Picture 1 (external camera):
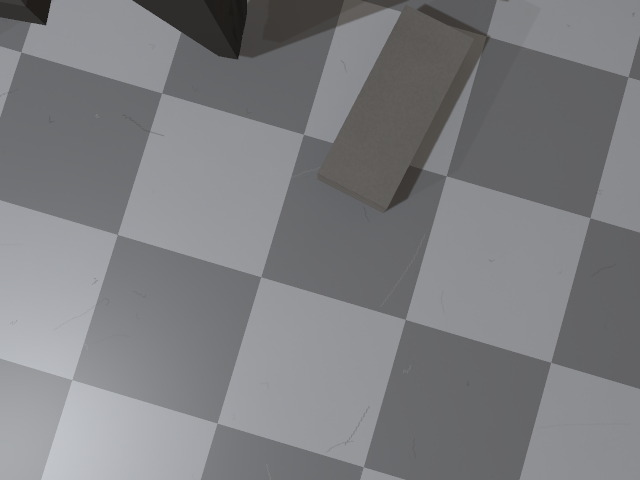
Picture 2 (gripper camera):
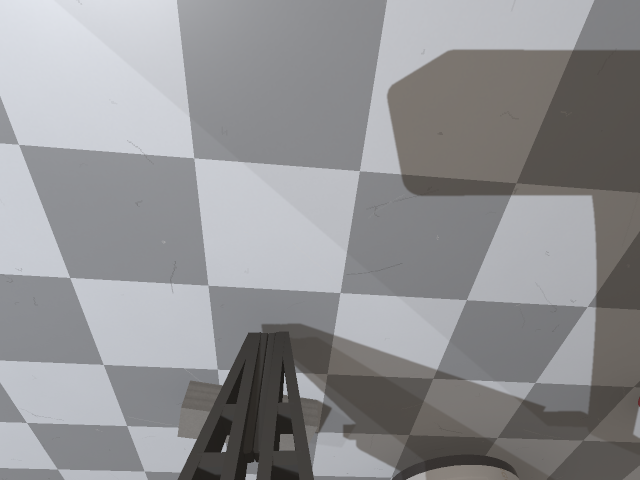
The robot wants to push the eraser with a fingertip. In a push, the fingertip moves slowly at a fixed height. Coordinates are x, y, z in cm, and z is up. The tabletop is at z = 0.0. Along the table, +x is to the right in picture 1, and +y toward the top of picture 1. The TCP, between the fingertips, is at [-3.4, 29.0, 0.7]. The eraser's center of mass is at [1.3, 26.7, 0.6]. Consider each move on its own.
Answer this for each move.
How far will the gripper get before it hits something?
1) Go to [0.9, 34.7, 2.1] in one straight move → All the way
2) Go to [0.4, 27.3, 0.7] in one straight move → About 3.7 cm
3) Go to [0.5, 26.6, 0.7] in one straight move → About 3.6 cm
